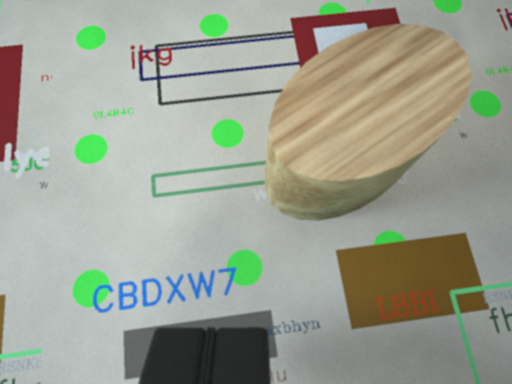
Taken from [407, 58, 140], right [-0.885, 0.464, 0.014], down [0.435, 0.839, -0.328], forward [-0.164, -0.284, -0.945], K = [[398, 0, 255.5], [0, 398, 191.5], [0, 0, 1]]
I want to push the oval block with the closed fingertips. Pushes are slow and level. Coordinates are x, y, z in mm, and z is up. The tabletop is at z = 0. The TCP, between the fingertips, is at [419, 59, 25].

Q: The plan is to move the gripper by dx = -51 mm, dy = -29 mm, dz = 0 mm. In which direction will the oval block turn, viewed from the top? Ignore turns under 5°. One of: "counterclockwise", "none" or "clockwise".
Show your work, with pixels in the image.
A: The push goes from [212, 356] to [321, 183].
In the image, it goes mostly up.
The center of mass is at [355, 130]. Projected to the push's height, it's at [359, 123].
The push's line passes through the center of mass.
Pushing up, through the center of mass, slides it with almost no turn.
Answer: none
